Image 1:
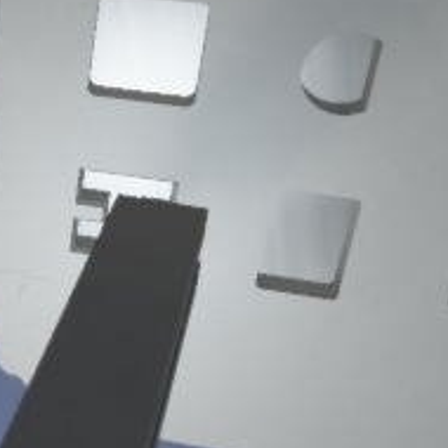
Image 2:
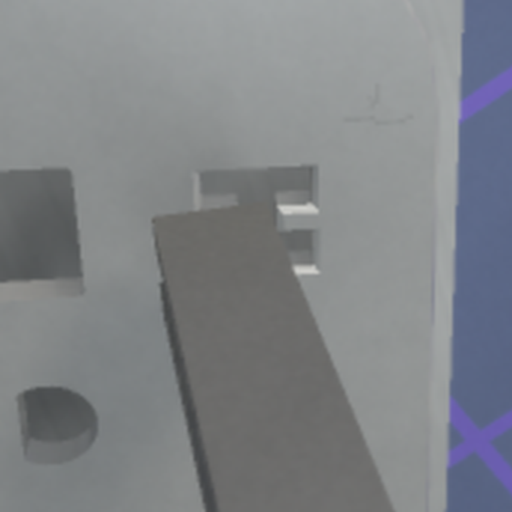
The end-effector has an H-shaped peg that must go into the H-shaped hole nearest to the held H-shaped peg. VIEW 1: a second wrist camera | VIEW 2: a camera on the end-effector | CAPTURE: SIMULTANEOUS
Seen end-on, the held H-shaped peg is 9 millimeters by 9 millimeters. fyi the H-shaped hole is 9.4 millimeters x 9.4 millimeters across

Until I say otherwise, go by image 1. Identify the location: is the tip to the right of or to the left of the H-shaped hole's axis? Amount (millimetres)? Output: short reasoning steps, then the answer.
Tip at (158, 239), H-shaped hole at (122, 217)
Gap along the axis ≈ 4.6 mm
Pushed straight in, it lands at (159, 218)
Its miss has a component of 36.5 px to the right
Scale that way ≈ 9.57 px/mm
Offset = 36.5 / 9.57 = 3.8 mm
Final answer: Right, 3.8 mm

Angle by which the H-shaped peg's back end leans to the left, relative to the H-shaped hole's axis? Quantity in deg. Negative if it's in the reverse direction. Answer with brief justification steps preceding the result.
Tip at (158, 239)
30 mm back along its center line: (97, 412)
If it were straight, that would be at (147, 425)
The difference has a component of 50.5 px to the left
At about 13.42 px/mm, that's 50.5 / 13.42 = 3.8 mm
Its back end leans asin(3.8 / 30) = 7° that way, so its tip points to the right
Final answer: 7

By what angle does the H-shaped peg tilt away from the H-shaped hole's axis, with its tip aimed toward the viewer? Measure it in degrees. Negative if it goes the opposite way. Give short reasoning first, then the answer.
If it were straight, the H-shaped peg would be seen about 28° from end-on
It's seen about 28° from end-on
Its back end leans 28 - 28 = 0°
Final answer: 0

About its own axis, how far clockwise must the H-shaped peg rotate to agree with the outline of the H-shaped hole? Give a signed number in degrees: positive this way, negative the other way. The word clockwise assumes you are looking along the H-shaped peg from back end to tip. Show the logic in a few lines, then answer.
Across its tip, its midline runs from (114, 231) to (203, 247)
Matched to the H-shaped hole, that would run from (114, 229) to (203, 248)
So it's rolled about 2° anticlockwise
Final answer: 2
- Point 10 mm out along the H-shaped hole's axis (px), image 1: (116, 263)
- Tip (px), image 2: (213, 257)
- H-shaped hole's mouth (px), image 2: (258, 223)
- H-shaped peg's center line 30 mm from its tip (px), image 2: (282, 483)
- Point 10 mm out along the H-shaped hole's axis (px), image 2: (263, 280)
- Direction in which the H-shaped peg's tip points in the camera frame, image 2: [-0.32, -0.41, 0.85]
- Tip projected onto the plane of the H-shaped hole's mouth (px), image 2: (213, 231)

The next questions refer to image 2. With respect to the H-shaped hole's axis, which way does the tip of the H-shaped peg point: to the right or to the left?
Left

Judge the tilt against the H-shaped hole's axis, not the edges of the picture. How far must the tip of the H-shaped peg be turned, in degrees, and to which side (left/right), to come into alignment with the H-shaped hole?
7 degrees, right
